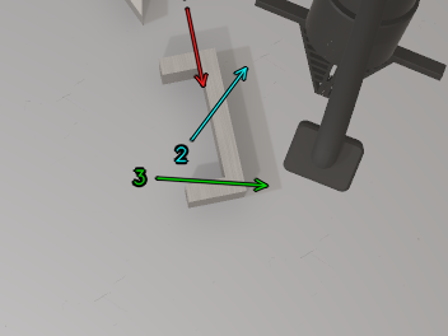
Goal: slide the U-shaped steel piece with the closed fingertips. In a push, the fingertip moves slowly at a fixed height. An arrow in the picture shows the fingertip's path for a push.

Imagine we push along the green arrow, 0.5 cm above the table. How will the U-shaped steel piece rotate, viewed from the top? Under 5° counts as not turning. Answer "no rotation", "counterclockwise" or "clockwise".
counterclockwise
